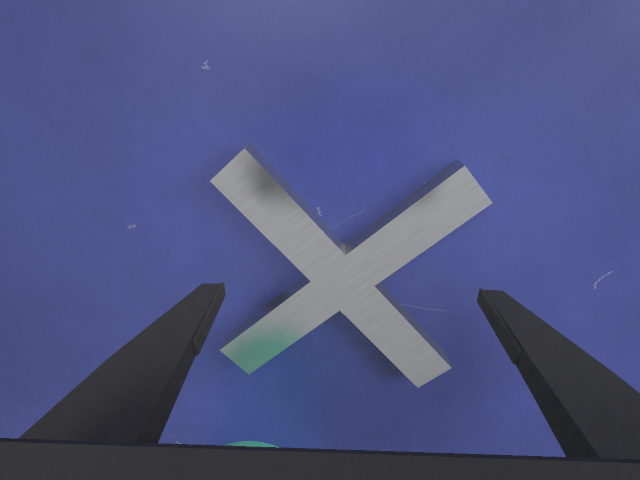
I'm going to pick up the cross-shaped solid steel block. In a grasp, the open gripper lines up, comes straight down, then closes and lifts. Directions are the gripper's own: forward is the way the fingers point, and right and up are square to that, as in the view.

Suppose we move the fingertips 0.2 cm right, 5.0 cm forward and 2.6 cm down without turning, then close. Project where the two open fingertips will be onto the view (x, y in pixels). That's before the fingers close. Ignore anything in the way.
(263, 280) and (433, 284)

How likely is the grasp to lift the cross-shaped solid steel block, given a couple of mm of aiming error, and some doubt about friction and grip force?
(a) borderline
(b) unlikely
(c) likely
c
